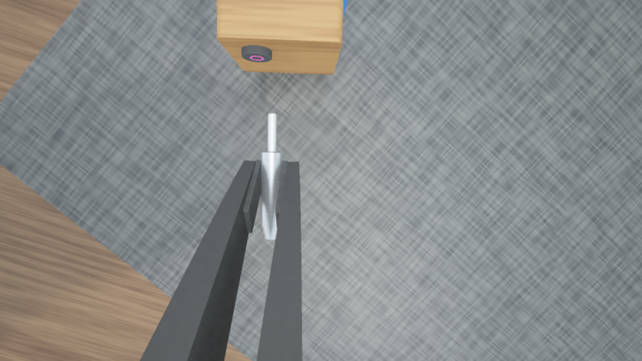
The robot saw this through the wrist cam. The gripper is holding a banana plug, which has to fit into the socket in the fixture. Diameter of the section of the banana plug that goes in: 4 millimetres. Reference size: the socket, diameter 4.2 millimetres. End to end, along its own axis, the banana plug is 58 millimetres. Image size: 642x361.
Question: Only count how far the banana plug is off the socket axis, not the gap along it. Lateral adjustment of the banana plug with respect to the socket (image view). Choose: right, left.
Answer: Left
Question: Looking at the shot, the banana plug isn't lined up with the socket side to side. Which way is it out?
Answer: Right
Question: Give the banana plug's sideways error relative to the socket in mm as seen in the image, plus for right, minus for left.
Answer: +7.0 mm
